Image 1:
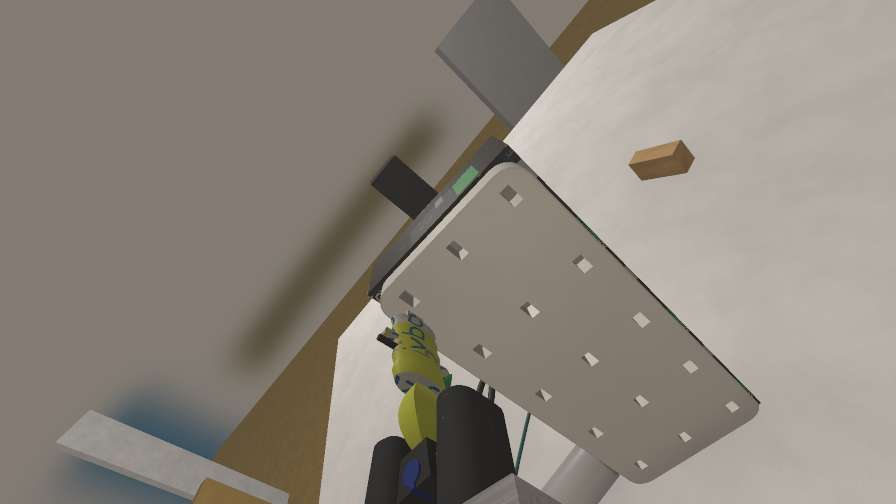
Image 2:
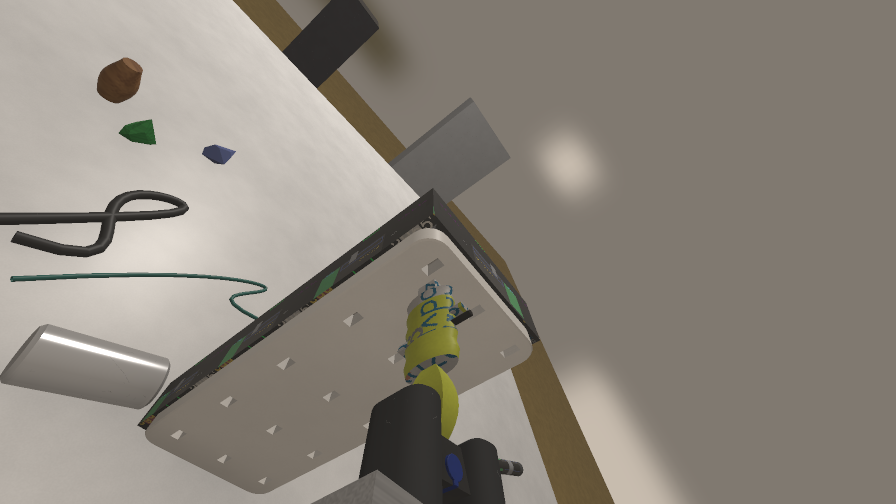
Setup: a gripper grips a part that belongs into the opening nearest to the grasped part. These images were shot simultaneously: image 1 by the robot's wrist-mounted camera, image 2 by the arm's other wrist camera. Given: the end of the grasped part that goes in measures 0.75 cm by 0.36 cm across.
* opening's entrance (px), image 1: (409, 299)
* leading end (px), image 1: (412, 317)
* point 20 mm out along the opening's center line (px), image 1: (408, 329)
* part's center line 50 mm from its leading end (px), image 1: (425, 431)
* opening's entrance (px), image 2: (432, 267)
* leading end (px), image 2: (429, 286)
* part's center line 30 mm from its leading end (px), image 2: (430, 352)
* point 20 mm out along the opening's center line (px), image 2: (433, 298)
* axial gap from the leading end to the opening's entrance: 11 mm
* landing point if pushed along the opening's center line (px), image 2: (429, 269)
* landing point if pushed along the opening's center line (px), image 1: (412, 301)
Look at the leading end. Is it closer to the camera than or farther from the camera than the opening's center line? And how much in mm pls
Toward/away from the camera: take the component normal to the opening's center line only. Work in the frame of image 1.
farther, 1 mm
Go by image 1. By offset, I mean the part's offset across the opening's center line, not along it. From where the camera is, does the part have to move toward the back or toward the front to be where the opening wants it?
front
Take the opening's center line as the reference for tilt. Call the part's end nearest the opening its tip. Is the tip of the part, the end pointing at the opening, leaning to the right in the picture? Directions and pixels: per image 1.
No
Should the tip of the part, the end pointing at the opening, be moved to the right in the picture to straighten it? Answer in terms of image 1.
Yes
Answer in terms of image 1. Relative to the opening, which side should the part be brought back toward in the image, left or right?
Left
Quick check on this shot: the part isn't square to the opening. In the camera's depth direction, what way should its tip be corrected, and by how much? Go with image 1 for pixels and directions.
Toward the camera, 2°
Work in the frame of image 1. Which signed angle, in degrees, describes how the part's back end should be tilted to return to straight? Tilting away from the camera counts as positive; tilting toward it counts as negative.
+2°
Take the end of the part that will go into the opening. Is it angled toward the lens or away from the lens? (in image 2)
Toward the lens
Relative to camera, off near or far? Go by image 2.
Far
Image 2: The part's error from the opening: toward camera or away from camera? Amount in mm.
Away from camera, 1 mm.
